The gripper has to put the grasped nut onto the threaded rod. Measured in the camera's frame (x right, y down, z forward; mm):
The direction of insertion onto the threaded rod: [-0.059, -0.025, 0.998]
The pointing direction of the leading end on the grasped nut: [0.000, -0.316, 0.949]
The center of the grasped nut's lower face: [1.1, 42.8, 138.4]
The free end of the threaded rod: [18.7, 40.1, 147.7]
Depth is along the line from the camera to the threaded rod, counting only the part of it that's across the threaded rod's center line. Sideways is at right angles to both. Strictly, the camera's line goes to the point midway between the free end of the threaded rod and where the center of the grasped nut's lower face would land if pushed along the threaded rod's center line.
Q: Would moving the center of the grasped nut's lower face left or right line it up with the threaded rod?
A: right
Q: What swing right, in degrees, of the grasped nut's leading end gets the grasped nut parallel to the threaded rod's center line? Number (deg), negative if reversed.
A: -9
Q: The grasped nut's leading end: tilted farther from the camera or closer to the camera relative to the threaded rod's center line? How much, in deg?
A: closer, 15°
